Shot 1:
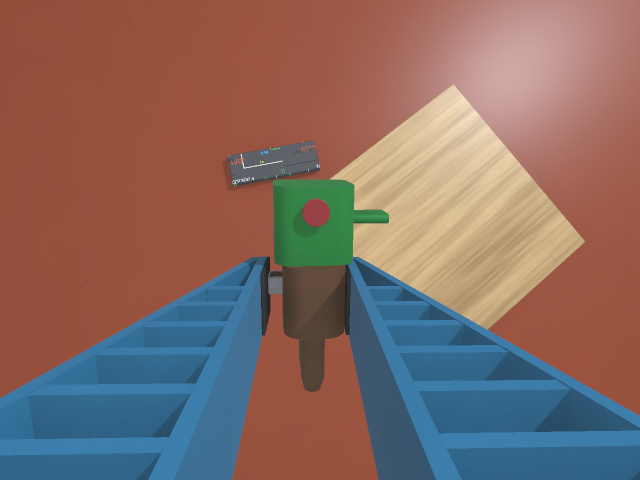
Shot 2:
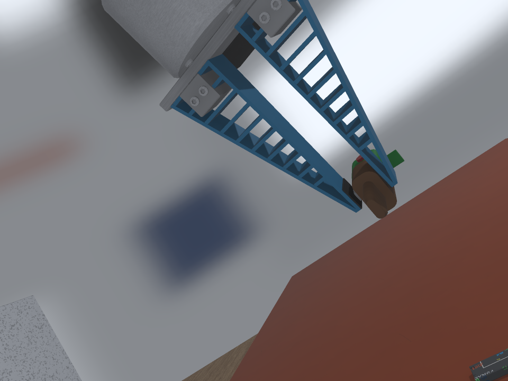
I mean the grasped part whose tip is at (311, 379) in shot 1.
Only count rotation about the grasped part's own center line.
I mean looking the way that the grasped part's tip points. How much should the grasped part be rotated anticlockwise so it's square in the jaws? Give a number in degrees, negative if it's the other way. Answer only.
-4
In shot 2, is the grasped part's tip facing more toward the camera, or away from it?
Toward
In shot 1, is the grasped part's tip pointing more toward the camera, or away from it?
Away
